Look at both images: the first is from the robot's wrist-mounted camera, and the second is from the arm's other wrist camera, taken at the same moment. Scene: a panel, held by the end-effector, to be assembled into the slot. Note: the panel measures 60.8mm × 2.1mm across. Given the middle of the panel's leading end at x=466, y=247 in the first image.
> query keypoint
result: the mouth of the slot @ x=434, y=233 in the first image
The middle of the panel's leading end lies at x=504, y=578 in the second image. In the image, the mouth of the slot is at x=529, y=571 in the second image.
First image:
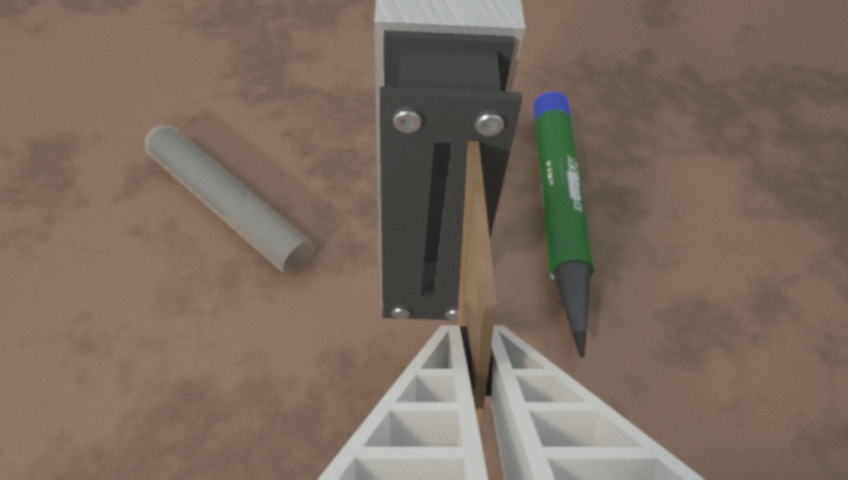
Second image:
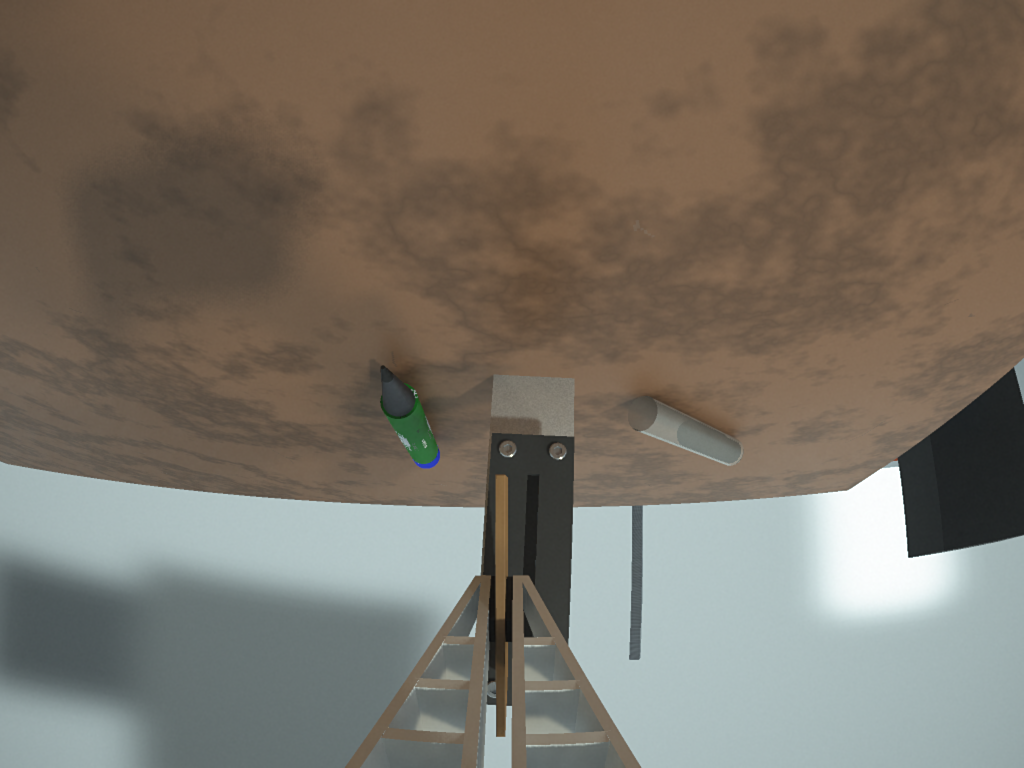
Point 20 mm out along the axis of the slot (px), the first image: x=434, y=304
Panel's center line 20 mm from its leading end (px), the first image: x=470, y=312
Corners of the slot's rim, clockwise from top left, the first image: x=434, y=142, x=452, y=142, x=434, y=298, x=420, y=297
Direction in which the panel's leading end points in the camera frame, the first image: [0.00, -0.68, 0.73]
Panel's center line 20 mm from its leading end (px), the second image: x=502, y=591
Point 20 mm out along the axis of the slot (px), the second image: x=531, y=569
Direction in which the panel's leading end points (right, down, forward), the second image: [0.00, 0.20, 0.98]
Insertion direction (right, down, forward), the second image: [-0.01, 0.38, 0.92]
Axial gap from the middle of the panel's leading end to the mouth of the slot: 6 mm
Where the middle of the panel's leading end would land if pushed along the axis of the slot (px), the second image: x=504, y=578
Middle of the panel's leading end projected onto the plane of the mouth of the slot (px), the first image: x=465, y=227

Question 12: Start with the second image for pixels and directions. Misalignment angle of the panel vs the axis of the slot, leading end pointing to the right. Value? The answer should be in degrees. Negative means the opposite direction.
0.3

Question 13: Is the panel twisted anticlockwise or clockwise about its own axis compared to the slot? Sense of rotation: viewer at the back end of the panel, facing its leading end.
Anticlockwise

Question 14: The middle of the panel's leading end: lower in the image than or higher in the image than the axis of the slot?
Lower

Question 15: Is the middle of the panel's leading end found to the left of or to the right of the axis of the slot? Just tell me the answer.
Left

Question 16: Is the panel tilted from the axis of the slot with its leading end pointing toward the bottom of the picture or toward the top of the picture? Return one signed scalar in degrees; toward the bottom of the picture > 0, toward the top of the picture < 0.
-11.0

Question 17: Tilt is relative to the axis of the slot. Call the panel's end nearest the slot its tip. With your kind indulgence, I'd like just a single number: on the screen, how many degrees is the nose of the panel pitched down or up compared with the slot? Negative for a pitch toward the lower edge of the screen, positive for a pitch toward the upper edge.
+11.0°

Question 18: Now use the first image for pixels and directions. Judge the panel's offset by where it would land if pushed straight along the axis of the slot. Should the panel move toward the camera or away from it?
away

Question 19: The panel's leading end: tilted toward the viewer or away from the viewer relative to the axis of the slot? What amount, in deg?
11.0 degrees away

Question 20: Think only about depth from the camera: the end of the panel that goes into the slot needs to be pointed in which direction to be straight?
Toward the camera

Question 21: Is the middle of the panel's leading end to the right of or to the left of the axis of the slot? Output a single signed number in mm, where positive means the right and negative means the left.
8
